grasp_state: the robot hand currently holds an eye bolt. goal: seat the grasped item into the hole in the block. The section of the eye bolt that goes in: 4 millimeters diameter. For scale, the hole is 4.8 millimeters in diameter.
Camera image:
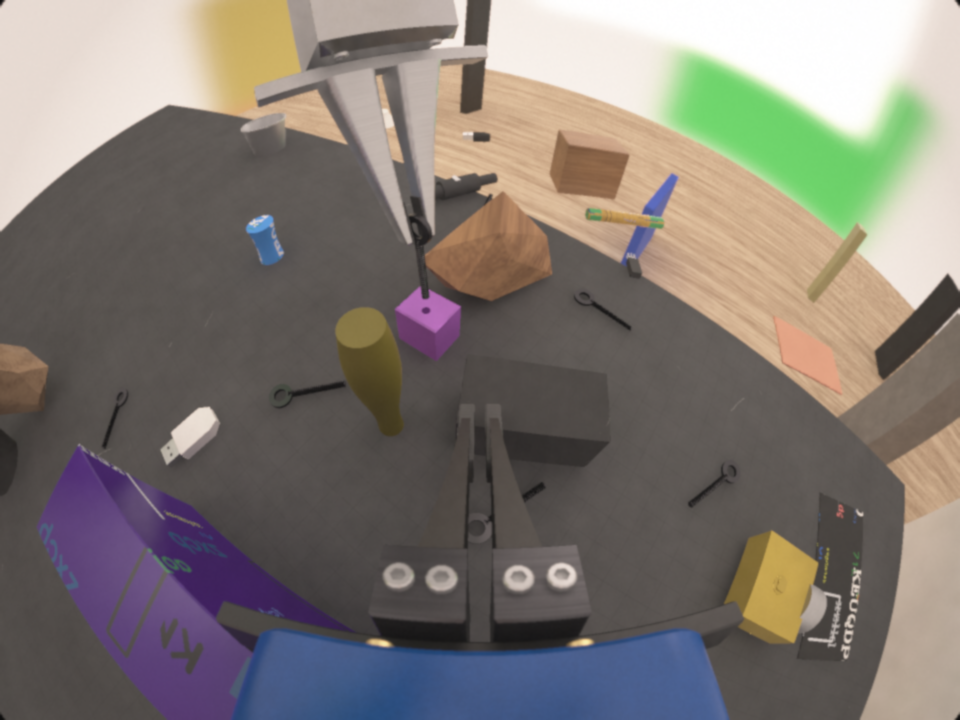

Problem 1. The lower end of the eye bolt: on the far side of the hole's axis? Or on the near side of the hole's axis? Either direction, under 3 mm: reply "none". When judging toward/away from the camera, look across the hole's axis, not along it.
Near side
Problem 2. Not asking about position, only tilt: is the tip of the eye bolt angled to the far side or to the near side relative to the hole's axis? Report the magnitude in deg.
5° to the near side
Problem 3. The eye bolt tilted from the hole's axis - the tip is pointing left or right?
Right
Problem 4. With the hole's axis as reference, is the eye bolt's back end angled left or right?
Left
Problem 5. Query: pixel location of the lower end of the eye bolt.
[425, 297]
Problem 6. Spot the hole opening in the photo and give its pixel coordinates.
[425, 310]
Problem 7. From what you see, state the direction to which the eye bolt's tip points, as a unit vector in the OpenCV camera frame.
[0.00, 0.62, 0.78]
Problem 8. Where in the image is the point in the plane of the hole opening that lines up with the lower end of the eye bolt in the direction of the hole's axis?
[427, 318]
